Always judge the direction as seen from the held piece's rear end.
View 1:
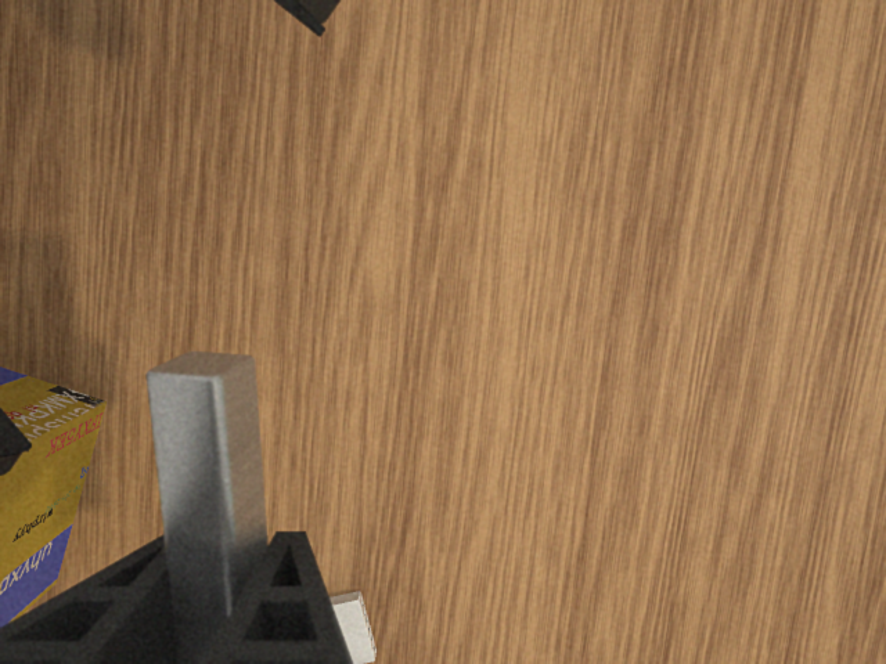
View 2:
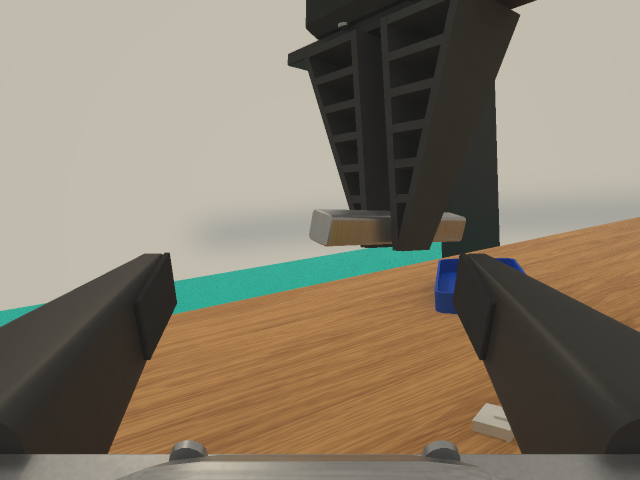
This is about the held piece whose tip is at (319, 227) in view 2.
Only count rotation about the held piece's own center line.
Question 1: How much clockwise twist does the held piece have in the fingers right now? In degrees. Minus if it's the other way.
-14.0
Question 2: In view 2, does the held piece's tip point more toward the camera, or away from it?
Toward
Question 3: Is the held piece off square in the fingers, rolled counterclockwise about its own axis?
Yes
